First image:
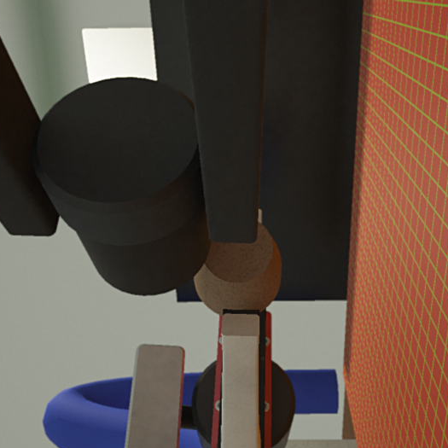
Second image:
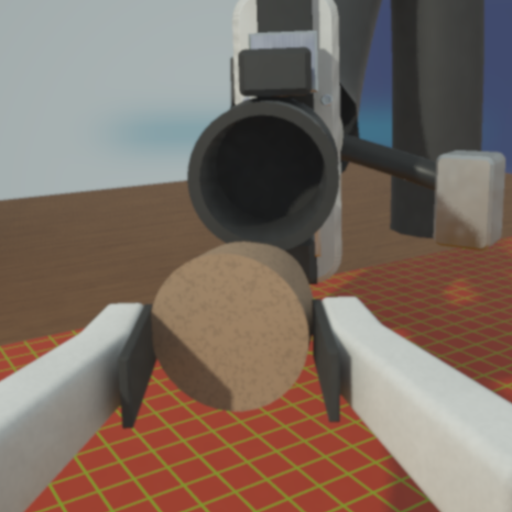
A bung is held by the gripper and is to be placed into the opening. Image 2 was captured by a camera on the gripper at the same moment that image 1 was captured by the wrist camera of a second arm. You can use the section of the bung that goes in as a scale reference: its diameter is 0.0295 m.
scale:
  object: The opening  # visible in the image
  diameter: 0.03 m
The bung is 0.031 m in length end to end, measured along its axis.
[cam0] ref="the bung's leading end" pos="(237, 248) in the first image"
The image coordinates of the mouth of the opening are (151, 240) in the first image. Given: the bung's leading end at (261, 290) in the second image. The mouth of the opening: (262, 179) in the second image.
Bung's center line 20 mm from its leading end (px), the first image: (237, 266)
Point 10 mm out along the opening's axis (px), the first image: (155, 255)
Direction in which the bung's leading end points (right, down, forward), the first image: [0.03, -0.34, -0.94]
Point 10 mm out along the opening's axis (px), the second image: (259, 184)
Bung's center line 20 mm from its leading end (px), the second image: (241, 316)
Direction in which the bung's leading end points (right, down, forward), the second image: [0.22, -0.14, 0.96]
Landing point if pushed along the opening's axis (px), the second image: (262, 285)
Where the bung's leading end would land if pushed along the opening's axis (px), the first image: (237, 241)
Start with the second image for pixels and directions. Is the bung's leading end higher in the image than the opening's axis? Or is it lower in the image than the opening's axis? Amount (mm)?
Lower, 26 mm
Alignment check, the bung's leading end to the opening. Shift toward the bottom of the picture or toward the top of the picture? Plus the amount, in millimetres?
Up, 26 mm
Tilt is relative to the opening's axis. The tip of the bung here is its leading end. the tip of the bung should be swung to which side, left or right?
left
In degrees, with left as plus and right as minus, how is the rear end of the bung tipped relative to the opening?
+9°
